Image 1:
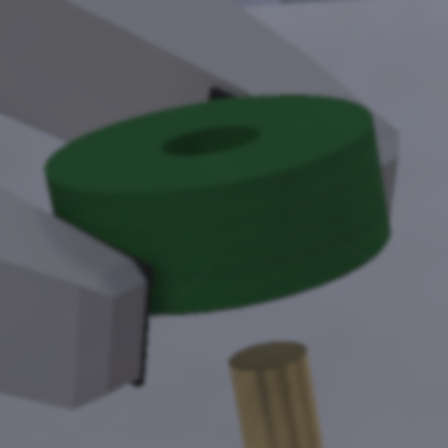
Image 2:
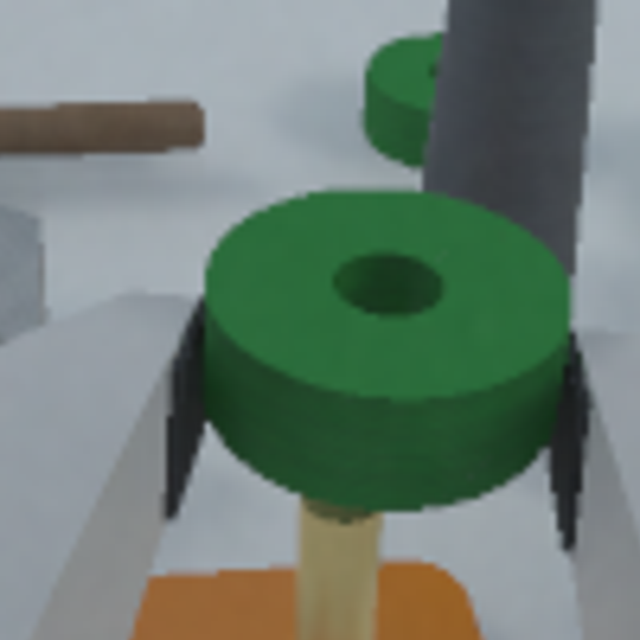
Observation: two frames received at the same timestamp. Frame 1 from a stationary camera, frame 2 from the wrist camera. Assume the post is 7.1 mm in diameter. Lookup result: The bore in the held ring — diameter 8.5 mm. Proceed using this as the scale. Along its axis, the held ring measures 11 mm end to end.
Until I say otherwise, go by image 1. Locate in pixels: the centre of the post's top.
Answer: [267, 355]

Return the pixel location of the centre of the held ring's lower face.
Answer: [232, 257]

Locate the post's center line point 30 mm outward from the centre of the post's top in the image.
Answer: [212, 36]

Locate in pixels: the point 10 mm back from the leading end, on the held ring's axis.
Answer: [212, 150]

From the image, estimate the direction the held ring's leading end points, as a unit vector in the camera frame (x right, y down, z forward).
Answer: [0.09, 0.94, 0.33]

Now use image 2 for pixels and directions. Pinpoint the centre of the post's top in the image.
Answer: [342, 495]

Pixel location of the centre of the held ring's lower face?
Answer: [379, 396]

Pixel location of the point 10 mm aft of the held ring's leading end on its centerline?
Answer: [388, 293]

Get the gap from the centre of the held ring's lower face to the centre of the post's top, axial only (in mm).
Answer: 10.4 mm

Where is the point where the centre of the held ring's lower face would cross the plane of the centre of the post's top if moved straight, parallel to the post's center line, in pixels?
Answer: [371, 496]

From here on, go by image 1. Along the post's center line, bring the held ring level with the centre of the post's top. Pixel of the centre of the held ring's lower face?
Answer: [251, 366]

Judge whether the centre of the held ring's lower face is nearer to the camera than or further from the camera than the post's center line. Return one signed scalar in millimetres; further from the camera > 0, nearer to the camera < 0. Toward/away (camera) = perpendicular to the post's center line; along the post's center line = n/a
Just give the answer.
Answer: -1.8
